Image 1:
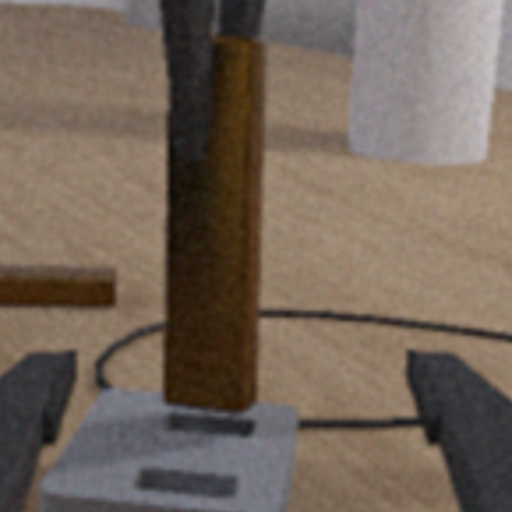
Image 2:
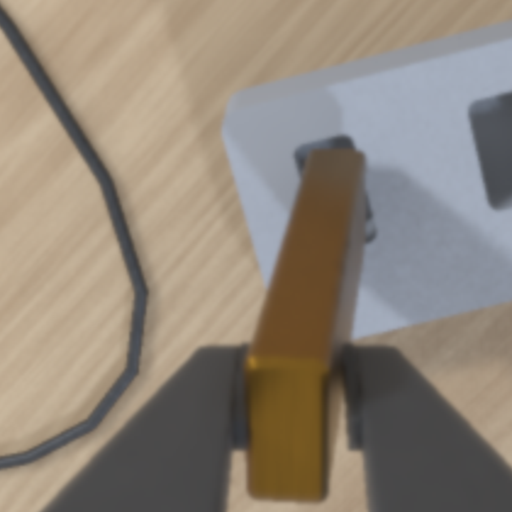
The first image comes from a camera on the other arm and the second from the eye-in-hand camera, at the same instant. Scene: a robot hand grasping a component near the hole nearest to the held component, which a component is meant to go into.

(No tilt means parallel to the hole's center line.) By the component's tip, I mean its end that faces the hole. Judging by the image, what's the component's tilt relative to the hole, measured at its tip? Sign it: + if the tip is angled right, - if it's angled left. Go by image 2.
6°
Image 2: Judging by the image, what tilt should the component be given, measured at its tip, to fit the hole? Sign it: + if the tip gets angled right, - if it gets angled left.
-6°
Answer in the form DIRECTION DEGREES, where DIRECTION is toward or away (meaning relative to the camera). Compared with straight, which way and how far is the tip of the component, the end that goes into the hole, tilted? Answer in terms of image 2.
toward 4
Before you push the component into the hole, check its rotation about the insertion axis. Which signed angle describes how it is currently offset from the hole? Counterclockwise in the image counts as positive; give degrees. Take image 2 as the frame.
-15°
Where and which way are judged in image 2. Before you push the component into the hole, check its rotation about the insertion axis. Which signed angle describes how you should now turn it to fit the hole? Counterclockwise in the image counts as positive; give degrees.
+15°
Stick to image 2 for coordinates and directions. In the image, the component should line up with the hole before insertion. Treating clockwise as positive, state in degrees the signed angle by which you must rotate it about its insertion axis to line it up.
-15°
